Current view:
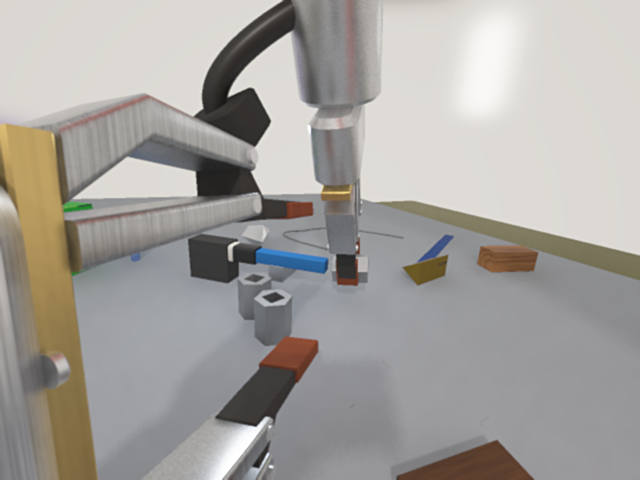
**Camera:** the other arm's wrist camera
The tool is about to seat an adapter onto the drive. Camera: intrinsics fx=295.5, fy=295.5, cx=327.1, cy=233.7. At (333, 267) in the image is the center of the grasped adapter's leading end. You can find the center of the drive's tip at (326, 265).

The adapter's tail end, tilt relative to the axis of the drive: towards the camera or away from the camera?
Away
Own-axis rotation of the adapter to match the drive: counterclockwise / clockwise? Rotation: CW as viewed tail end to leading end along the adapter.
Clockwise
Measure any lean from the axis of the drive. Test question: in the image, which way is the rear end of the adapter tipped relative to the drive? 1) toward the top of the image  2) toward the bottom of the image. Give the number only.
1
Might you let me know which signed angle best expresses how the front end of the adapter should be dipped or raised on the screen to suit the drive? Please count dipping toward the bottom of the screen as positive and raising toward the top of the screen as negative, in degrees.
-6.7°
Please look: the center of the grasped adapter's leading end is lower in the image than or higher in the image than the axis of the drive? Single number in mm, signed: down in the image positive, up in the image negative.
0
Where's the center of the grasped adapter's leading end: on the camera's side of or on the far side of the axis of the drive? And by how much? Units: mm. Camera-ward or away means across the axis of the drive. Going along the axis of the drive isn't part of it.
Unclear from this view: probably between 13 mm to the camera's side and 4 mm to the far side. A closer look or another angle would help.
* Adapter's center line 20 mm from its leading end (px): (354, 268)
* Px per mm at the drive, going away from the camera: 0.2
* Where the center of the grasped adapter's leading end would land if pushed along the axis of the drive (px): (327, 266)
